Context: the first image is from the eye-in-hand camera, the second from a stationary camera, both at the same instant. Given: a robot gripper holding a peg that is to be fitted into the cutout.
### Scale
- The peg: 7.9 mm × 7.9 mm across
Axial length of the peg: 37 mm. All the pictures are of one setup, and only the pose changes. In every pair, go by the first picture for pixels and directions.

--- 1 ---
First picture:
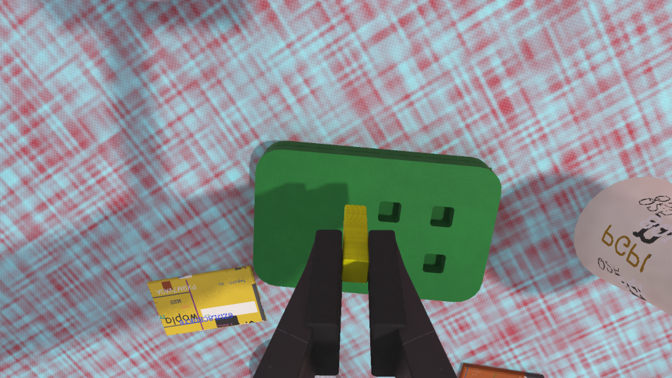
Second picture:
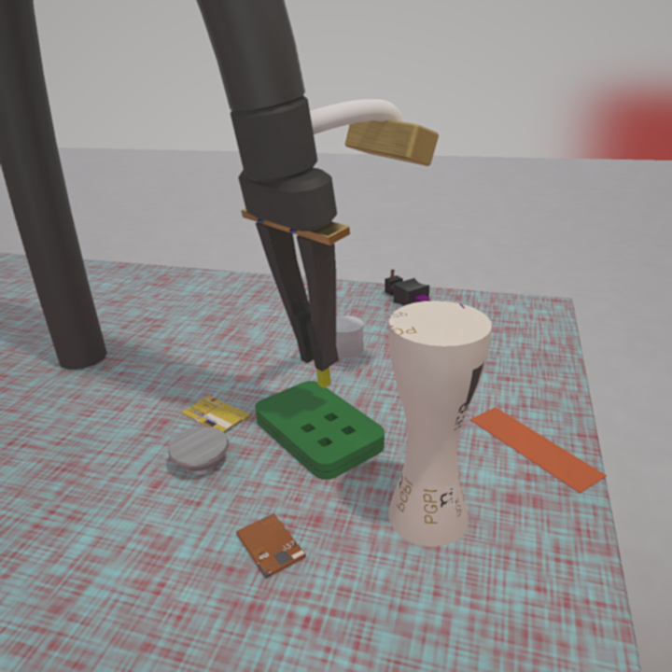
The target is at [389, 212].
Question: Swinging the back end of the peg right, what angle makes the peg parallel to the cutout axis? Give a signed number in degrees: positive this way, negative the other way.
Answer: 0
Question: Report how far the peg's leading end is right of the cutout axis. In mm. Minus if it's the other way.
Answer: -13.4
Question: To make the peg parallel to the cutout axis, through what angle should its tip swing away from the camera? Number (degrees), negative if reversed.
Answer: 4
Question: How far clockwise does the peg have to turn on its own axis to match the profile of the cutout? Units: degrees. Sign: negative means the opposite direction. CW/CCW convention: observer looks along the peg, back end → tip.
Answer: 1
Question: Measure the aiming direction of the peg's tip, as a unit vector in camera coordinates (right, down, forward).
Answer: [0.03, -0.40, 0.91]

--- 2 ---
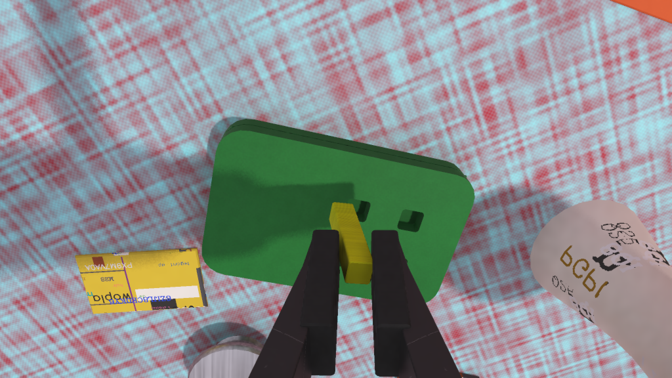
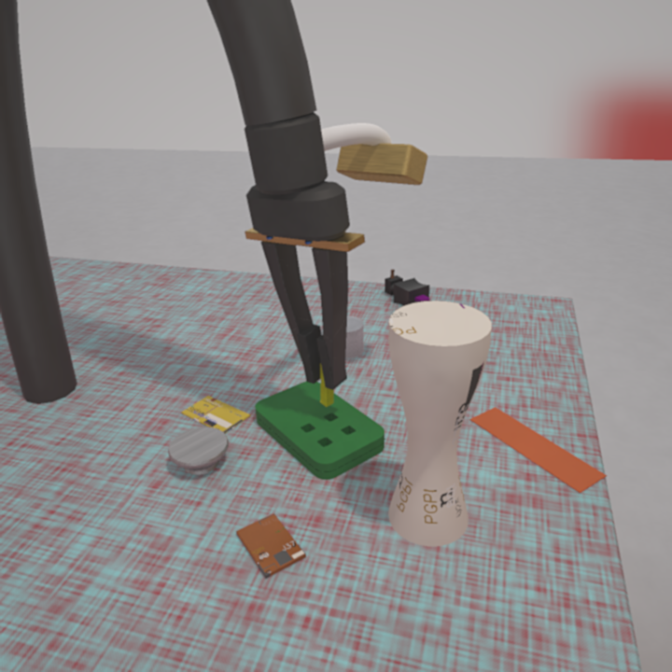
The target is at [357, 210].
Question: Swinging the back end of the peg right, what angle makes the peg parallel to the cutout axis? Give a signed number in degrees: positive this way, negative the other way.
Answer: -5
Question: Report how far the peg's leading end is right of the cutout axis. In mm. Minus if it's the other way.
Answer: -6.0
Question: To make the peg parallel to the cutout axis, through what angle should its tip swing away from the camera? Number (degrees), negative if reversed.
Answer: 3
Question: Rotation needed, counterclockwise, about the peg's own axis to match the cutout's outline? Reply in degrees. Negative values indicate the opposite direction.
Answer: -3
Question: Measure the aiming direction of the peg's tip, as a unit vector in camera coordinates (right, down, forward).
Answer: [-0.14, -0.44, 0.89]

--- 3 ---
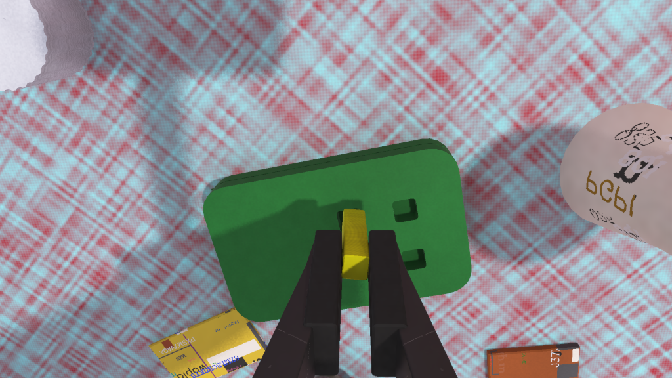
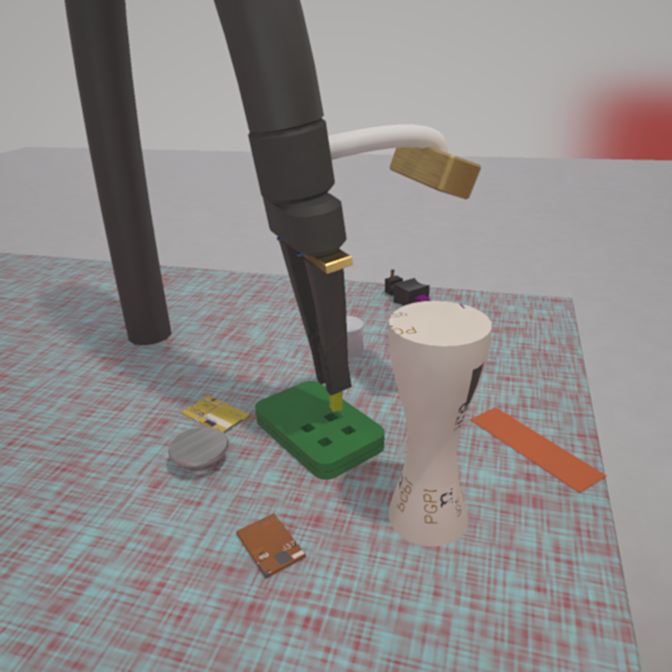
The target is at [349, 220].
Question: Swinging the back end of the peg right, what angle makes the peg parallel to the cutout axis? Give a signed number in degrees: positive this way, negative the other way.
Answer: -2
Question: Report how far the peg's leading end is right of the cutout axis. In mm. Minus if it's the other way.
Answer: 1.4
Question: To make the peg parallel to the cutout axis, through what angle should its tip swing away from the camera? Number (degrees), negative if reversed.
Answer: -2
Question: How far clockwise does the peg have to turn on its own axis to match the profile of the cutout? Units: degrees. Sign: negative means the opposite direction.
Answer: -17
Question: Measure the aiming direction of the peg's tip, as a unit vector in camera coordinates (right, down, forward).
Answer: [0.02, -0.33, 0.94]

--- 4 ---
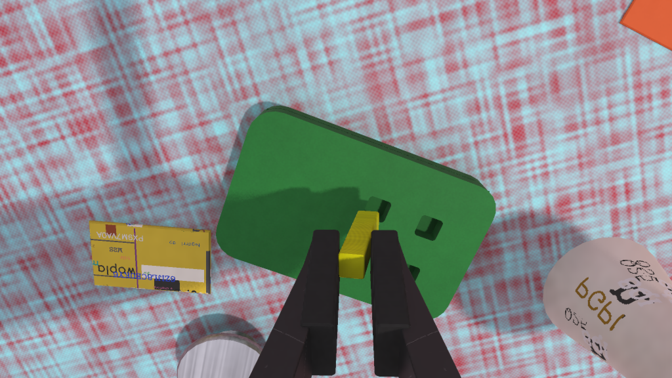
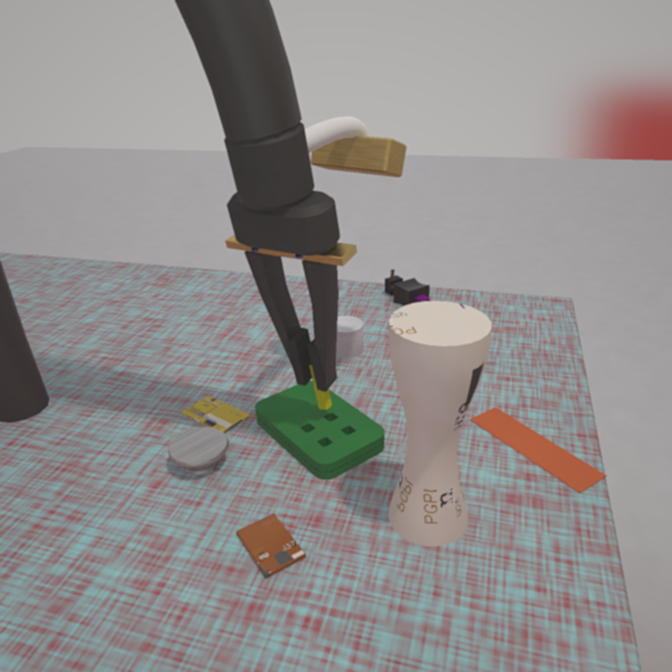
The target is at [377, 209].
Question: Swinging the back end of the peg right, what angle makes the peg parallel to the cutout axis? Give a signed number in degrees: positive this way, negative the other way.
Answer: 11
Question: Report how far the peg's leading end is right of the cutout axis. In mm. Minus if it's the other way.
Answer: -3.9
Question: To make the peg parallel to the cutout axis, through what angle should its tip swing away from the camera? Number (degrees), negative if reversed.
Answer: -3
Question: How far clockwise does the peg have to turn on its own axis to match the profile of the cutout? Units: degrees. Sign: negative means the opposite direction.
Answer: 21
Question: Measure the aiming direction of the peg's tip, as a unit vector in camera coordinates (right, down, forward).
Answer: [0.20, -0.30, 0.93]

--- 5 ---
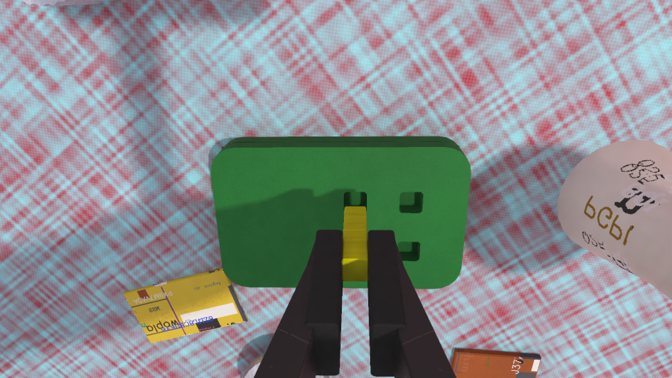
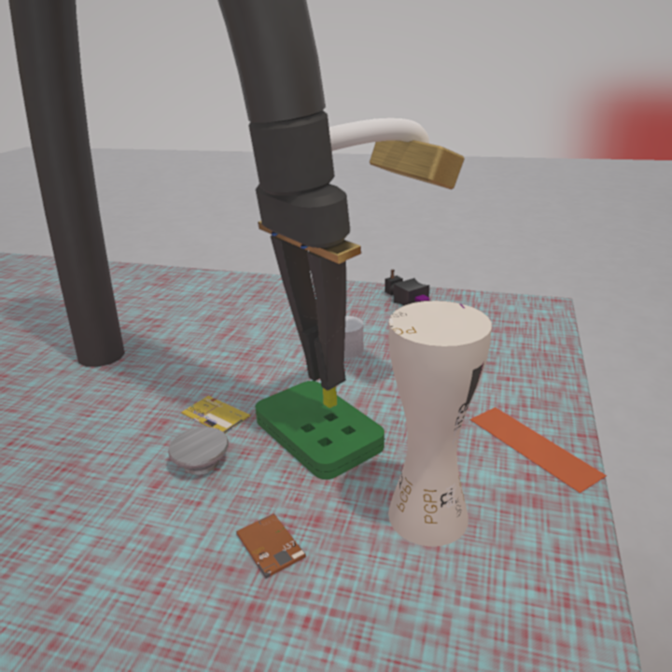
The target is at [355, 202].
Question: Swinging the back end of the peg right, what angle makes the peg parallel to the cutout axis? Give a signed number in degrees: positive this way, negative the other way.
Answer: 0
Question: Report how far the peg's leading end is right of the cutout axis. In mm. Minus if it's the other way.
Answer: 0.0
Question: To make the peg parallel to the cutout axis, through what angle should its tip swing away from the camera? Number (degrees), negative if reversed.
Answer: 0
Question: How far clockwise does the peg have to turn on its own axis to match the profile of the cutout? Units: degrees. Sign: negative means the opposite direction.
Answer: 0
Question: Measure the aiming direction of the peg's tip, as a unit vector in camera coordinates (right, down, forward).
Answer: [0.04, -0.38, 0.92]

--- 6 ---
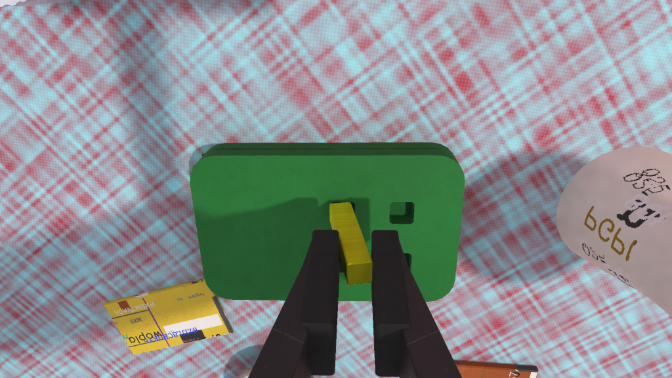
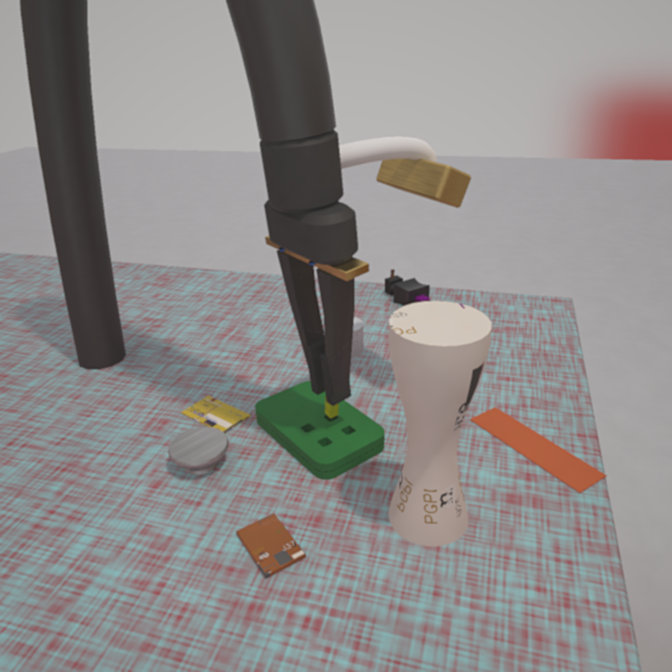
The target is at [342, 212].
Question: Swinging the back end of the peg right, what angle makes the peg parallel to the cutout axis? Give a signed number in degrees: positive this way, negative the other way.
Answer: -11
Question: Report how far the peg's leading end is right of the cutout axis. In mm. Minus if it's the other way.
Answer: -1.0
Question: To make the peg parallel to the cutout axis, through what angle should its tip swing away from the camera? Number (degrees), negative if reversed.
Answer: 3
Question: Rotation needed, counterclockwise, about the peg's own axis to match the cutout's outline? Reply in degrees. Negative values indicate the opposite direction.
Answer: 0
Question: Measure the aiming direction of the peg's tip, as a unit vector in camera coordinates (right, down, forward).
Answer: [-0.15, -0.45, 0.88]
